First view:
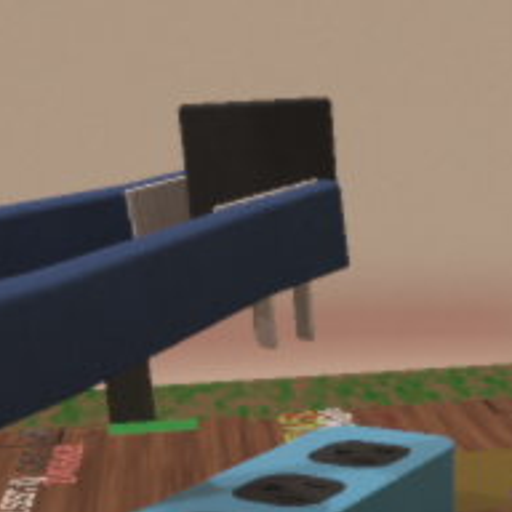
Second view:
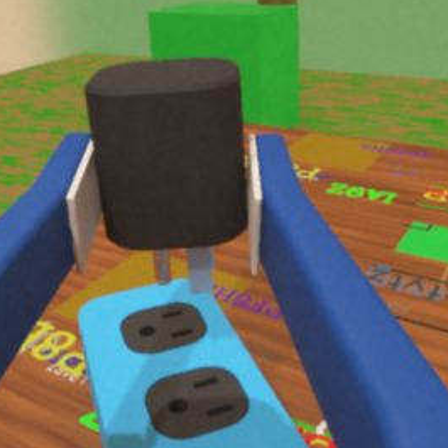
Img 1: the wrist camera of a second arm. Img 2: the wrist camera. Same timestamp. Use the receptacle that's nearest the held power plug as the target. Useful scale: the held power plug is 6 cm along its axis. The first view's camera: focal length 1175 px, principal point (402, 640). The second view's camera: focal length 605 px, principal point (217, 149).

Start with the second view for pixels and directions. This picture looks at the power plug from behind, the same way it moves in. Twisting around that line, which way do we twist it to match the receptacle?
Counterclockwise.
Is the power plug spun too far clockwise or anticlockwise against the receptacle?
clockwise
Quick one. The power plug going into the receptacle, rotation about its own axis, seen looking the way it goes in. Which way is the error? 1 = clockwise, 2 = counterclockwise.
1
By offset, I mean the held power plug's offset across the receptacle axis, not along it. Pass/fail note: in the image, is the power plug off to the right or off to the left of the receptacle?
Off to the left
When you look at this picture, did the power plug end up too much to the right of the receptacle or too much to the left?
left
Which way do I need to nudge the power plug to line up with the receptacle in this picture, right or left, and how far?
Right, 0.9 mm
